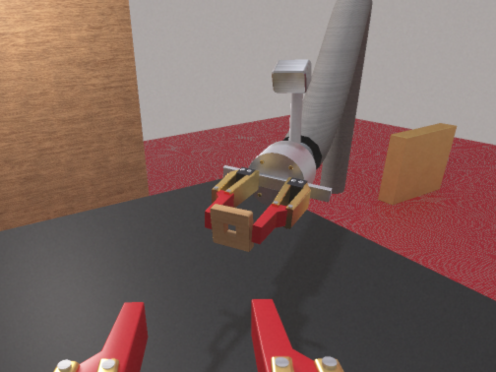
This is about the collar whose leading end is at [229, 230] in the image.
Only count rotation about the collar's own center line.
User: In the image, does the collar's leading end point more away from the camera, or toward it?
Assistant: Toward
